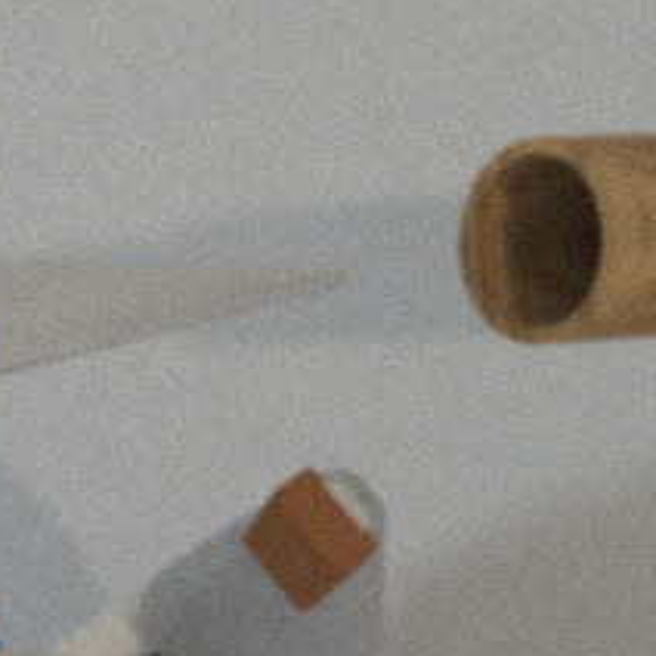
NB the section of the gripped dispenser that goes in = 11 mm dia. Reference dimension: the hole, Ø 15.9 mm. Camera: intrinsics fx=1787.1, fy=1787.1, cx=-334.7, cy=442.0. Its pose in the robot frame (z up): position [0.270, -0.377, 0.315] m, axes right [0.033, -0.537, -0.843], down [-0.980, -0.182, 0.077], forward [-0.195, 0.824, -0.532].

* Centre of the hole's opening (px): (533, 241)
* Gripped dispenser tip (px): (338, 276)
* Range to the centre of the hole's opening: 18.0 cm
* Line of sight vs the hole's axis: 47°
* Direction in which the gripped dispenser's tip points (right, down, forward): [0.89, -0.13, 0.45]
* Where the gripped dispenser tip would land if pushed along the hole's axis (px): (435, 271)
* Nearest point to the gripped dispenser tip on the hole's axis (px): (431, 247)
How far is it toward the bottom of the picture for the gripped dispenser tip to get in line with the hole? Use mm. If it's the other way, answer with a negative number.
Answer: -2.2
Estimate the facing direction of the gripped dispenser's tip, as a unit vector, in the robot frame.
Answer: [0.07, -0.08, -0.99]
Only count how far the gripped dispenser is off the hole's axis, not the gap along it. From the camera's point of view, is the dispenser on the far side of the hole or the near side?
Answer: The far side
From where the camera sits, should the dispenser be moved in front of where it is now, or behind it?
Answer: in front
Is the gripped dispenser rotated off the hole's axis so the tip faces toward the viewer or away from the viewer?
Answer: Away
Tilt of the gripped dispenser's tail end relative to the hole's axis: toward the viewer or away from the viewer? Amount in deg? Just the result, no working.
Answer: Toward, 10°
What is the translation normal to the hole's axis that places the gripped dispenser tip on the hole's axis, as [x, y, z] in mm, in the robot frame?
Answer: [3.9, -11.7, 3.3]
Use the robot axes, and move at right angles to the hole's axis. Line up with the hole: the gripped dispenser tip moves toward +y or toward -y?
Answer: -y
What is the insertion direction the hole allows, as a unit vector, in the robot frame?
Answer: [0.05, -0.26, -0.97]
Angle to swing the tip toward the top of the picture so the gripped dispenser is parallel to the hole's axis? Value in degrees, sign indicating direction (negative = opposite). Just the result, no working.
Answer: -3
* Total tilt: 10°
